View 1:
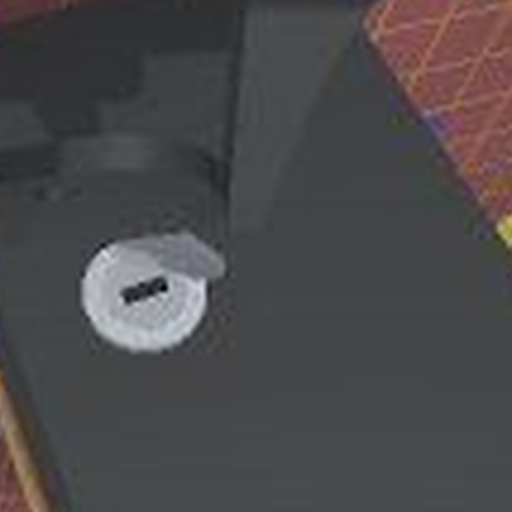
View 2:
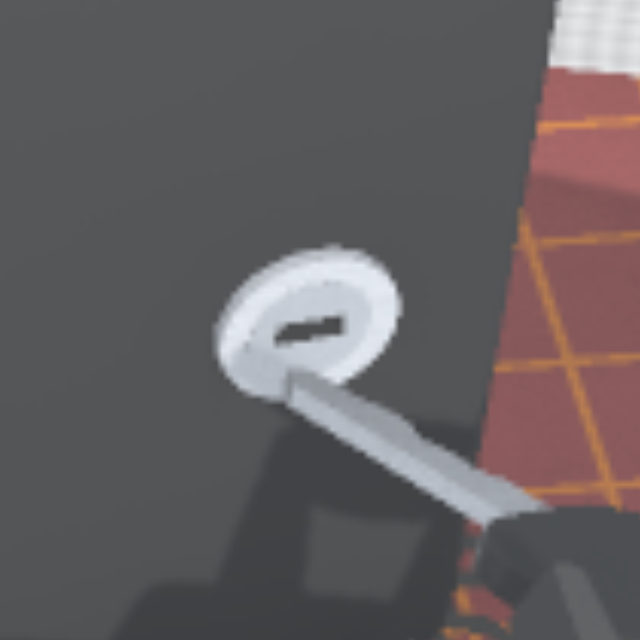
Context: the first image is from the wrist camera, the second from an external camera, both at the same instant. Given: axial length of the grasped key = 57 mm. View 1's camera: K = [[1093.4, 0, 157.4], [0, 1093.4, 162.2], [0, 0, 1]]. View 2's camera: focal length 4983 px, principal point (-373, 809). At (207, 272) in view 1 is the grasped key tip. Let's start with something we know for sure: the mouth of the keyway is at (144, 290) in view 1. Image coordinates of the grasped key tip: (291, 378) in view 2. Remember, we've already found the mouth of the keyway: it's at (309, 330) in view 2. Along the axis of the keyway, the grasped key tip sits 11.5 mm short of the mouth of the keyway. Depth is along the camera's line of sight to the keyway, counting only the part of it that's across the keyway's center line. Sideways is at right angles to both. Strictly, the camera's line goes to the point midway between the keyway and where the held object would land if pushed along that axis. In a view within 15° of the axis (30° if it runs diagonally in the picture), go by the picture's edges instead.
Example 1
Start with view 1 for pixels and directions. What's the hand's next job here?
Tilt the grasped key's back end 17.8° right and 20.0° away from the camera, pivoting on its tip. Roll it 22.0° counterclockwise, as seen from its back end. Move the grasped key 8.4 mm left and 2.1 mm away from the camera. Then slide it straight in.
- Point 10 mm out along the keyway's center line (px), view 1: (146, 256)
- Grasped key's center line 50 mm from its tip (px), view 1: (63, 182)
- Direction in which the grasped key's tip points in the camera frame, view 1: [0.31, 0.26, 0.92]
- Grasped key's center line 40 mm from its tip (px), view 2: (611, 574)
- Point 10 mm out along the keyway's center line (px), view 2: (344, 401)
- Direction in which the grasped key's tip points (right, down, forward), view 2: [-0.62, -0.49, 0.61]
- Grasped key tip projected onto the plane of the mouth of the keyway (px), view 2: (252, 296)
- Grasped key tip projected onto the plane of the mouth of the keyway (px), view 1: (201, 309)
